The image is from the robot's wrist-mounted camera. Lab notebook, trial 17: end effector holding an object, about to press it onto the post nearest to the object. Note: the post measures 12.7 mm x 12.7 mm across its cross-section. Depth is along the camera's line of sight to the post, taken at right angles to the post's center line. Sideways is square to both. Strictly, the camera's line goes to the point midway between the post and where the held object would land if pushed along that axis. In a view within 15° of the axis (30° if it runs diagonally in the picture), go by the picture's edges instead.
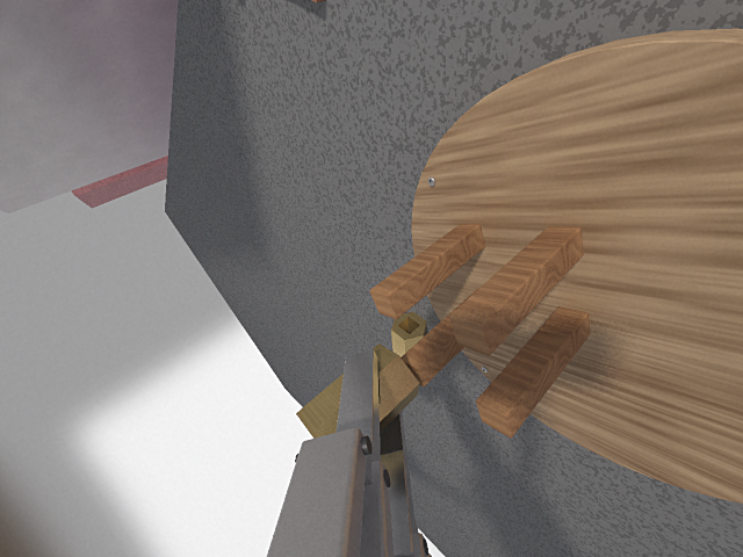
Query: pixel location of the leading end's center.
x=398, y=369
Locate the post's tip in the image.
x=411, y=372
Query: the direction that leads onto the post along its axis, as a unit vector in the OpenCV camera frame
[0.73, -0.53, 0.43]
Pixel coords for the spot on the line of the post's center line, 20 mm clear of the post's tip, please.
x=380, y=401
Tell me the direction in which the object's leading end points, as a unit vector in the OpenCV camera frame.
[0.74, -0.55, 0.38]
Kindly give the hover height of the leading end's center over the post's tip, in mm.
3 mm
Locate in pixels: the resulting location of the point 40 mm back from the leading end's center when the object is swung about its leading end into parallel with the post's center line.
x=332, y=429
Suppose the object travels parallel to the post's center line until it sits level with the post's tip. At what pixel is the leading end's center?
x=403, y=364
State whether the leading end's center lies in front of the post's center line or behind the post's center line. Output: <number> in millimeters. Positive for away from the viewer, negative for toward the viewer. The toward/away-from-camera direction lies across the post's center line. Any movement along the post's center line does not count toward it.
+1
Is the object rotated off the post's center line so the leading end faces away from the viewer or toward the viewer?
toward
